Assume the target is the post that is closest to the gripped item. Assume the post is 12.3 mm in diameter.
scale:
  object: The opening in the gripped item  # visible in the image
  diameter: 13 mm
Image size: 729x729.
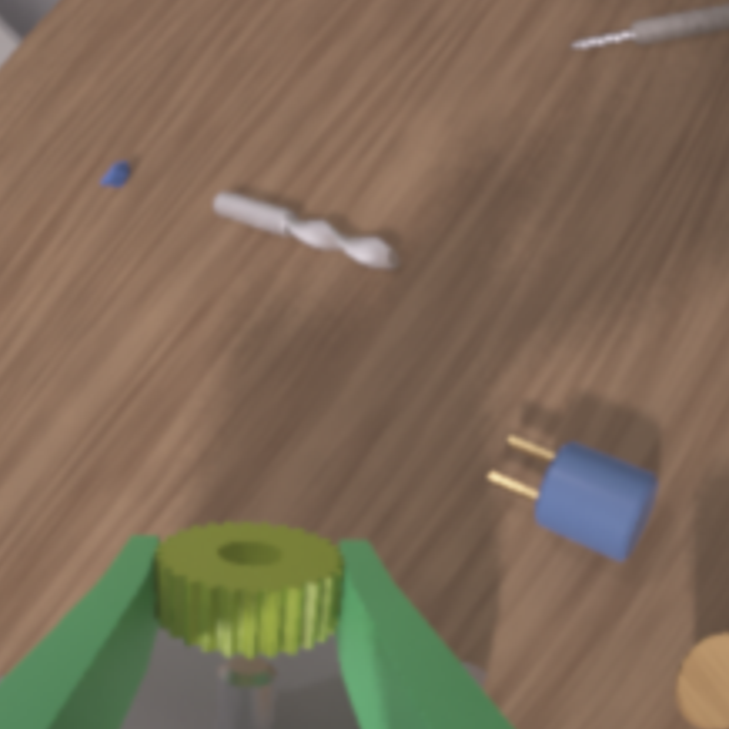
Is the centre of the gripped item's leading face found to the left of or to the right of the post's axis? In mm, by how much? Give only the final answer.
Left, 1 mm
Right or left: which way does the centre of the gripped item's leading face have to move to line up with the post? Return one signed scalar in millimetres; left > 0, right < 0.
-1
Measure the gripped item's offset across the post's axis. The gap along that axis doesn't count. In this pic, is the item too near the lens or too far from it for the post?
Too near
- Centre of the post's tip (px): (248,664)
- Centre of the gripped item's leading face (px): (246,612)
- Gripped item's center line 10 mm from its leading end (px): (249,567)
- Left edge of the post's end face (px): (228,663)
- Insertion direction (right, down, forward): [-0.01, 0.99, 0.16]
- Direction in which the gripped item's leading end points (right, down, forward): [-0.02, 0.99, 0.16]
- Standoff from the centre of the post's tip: 14 mm
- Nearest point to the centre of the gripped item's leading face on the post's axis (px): (251,607)
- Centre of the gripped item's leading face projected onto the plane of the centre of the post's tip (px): (244,670)
